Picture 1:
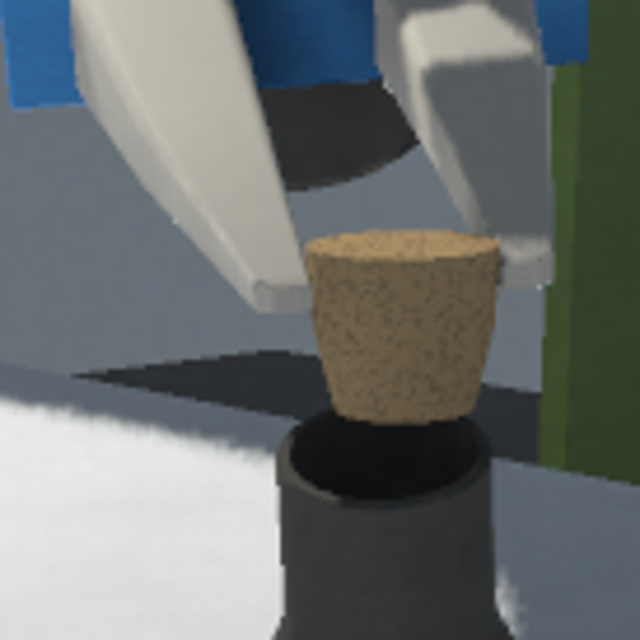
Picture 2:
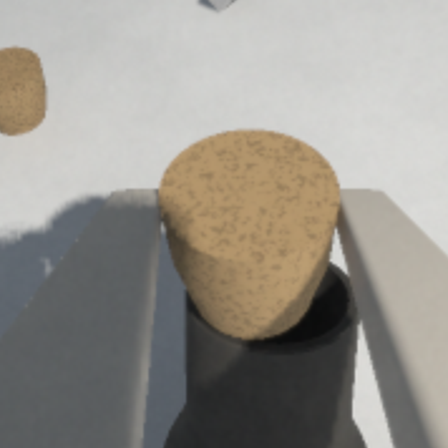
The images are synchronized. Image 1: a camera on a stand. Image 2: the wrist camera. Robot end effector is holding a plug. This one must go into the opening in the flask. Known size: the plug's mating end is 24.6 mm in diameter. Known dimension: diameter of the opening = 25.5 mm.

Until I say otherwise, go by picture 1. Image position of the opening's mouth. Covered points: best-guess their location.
(384, 450)
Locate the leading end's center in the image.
(405, 407)
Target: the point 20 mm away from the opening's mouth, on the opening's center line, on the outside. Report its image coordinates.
(379, 317)
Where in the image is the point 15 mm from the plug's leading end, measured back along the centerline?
(403, 297)
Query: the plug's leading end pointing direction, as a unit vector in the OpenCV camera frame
[0.01, 0.99, 0.14]
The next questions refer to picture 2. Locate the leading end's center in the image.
(252, 287)
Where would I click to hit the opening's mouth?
(272, 292)
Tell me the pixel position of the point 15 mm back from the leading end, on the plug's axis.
(249, 223)
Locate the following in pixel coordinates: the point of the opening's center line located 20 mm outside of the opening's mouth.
(276, 186)
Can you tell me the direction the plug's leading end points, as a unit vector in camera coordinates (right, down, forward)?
[0.06, 0.80, 0.60]
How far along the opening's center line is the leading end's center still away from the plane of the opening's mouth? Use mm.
4.0 mm
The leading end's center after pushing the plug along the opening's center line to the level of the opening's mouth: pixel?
(251, 307)
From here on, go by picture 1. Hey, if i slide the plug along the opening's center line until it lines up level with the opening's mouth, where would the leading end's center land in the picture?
(405, 432)
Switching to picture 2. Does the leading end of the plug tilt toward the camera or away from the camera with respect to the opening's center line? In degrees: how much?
away, 16°
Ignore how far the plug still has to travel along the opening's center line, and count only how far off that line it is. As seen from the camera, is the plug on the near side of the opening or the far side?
near
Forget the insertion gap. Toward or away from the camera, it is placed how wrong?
Too much toward the camera
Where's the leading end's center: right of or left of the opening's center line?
left
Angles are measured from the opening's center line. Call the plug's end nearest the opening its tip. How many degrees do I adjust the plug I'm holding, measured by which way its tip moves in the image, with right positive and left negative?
-2°
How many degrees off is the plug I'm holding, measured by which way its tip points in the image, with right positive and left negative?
2°
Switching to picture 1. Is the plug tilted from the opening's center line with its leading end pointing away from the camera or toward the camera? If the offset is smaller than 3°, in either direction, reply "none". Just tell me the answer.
toward
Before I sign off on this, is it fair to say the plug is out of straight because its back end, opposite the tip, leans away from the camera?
Yes
